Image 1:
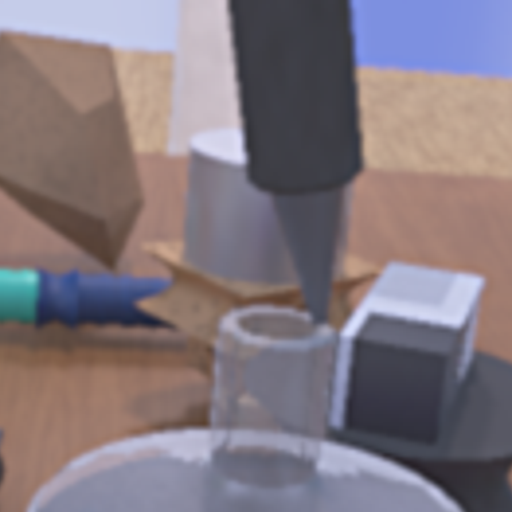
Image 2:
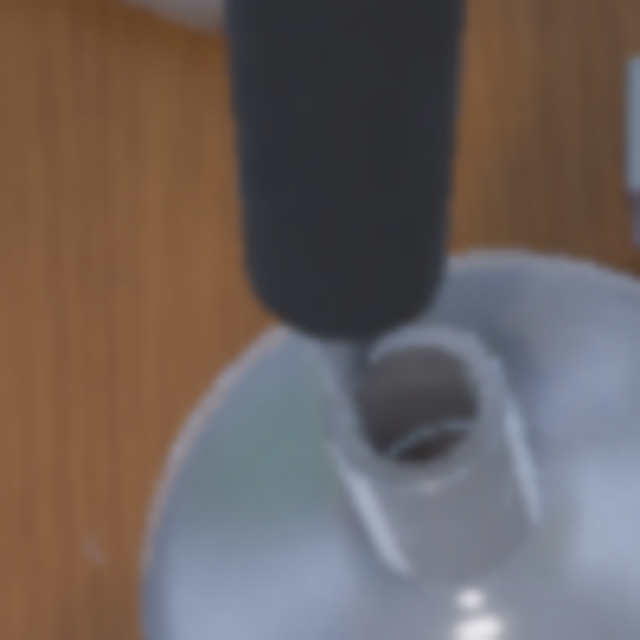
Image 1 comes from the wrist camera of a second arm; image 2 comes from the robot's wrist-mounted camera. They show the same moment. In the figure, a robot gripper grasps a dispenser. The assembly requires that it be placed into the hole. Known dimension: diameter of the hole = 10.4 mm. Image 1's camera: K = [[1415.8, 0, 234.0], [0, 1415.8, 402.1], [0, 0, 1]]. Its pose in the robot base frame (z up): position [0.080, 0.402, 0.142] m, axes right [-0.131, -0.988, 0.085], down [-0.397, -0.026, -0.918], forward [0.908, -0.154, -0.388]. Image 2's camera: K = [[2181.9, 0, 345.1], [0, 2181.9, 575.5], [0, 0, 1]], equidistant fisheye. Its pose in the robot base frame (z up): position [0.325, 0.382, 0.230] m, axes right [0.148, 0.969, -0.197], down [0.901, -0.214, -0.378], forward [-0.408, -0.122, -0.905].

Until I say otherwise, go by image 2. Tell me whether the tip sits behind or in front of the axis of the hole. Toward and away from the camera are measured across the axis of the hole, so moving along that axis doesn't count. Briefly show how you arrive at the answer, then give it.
Image 2: tip at (345, 383), hole at (415, 403)
Image 1: tip at (320, 323), hole at (277, 325)
Let g be the gap along the axis, d the offset away from image 2's camera, and s the offset to the right in image 2
s ≈ -4.4 mm
In image 2 it looks 3.3 mm out along the axis: 0.48 g + 0.88 d + 0.02 s = 3.3
In image 1 it looks 0.8 mm out along the axis: 0.94 g - 0.31 d - 0.12 s = 0.8
Solving: g = 1.3 mm, d = 3.1 mm
Final answer: Behind
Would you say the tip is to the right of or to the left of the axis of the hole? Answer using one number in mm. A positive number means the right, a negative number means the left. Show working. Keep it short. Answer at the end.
Tip at (345, 383), hole at (415, 403)
Gap along the axis ≈ 1.4 mm
Pushed straight in, it lands at (349, 391)
Its miss has a component of 57.1 px to the left
Scale that way ≈ 12.94 px/mm
Offset = 57.1 / 12.94 = 4.4 mm
Final answer: -4.4
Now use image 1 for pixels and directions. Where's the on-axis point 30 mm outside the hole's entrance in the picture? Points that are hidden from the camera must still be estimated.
(301, 86)
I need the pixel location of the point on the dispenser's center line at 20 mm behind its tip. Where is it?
(304, 166)
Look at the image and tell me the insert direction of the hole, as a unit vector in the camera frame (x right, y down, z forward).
[-0.08, 0.92, 0.39]
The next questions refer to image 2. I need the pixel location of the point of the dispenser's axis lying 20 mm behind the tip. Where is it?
(345, 247)
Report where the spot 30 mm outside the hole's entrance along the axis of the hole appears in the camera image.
(337, 197)
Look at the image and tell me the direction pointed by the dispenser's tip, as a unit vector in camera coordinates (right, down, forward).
[0.00, 0.39, 0.92]
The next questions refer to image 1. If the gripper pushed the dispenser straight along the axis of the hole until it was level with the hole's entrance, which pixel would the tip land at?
(318, 333)
